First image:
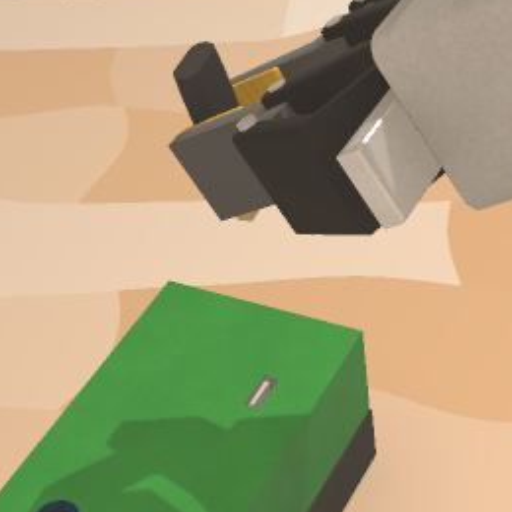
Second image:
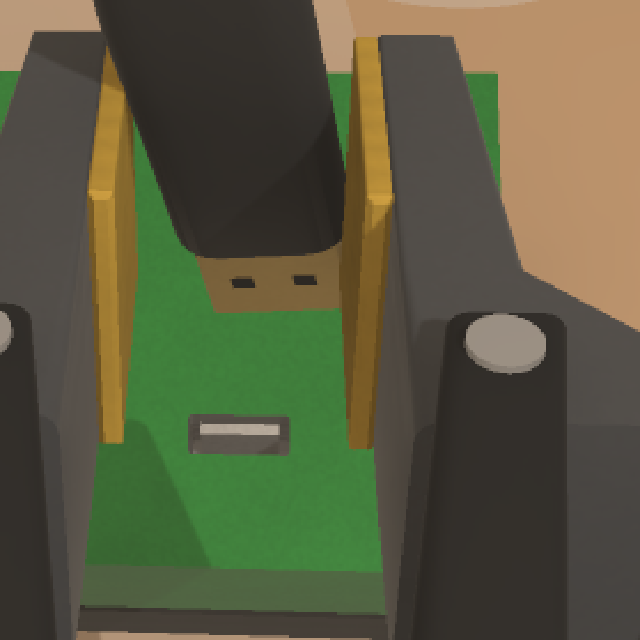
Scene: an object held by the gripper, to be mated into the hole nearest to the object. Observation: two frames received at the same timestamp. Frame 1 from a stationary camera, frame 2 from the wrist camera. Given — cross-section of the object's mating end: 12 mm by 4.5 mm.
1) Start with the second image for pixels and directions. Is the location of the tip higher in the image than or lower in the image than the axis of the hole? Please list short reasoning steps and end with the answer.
Tip at (283, 289), hole at (238, 434)
Gap along the axis ≈ 63.1 mm
Pushed straight in, it lands at (283, 458)
Its miss has a component of 24.7 px down in the image
Scale that way ≈ 8.07 px/mm
Offset = 24.7 / 8.07 = 3.1 mm
So: Lower

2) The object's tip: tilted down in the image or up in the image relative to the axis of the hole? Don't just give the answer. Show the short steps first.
Tip at (283, 289)
30 mm back along its center line: (230, 98)
If it were straight, that would be at (282, 155)
The difference has a component of 61.5 px up in the image
At about 12.56 px/mm, that's 61.5 / 12.56 = 4.9 mm
Its top leans asin(4.9 / 30) = 9° that way, so its tip points down in the image
So: Down

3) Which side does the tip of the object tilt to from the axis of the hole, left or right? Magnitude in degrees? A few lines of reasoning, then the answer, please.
Tip at (283, 289)
30 mm back along its center line: (230, 98)
If it were straight, that would be at (282, 155)
The difference has a component of 51.0 px left
At about 13.7 px/mm, that's 51.0 / 13.7 = 3.7 mm
Its top leans asin(3.7 / 30) = 7° that way, so its tip points right
So: 7° right

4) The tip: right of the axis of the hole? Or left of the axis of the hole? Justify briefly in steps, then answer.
Tip at (283, 289), hole at (238, 434)
Gap along the axis ≈ 63.1 mm
Pushed straight in, it lands at (283, 458)
Its miss has a component of 44.3 px right
Scale that way ≈ 8.25 px/mm
Offset = 44.3 / 8.25 = 5.4 mm
So: Right

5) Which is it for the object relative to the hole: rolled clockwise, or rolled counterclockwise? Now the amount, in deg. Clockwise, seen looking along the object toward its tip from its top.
0°

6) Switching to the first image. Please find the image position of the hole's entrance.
(261, 391)

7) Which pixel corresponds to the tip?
(255, 205)

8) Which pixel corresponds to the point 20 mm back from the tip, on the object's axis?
(230, 147)

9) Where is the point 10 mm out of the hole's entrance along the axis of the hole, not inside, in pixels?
(257, 366)

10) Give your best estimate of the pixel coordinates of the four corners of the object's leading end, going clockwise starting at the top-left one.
(257, 188), (272, 190), (252, 222), (237, 220)

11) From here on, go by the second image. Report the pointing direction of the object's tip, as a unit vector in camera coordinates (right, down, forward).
[0.20, 0.49, 0.85]

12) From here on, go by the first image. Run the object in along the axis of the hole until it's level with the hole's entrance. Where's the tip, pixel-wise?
(279, 381)

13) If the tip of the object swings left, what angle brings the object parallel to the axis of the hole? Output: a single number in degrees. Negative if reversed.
12

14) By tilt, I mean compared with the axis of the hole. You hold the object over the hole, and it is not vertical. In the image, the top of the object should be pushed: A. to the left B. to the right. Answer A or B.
B
